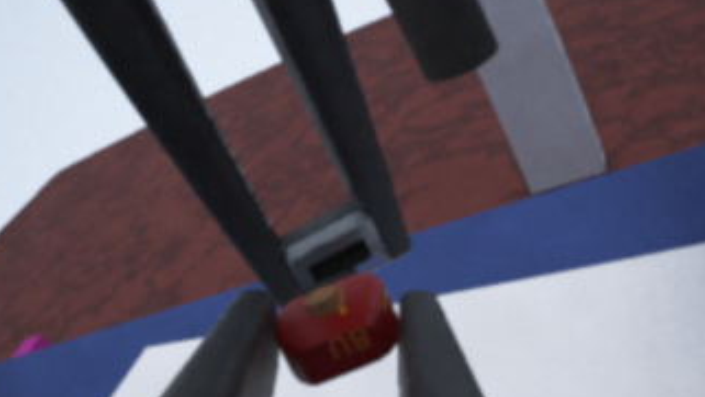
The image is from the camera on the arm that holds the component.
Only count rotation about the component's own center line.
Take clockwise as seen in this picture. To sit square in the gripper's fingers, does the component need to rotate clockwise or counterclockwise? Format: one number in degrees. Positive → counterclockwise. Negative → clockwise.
-22
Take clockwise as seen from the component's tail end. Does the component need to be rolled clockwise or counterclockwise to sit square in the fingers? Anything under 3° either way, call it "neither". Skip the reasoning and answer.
Clockwise
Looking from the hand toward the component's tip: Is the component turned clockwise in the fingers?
No
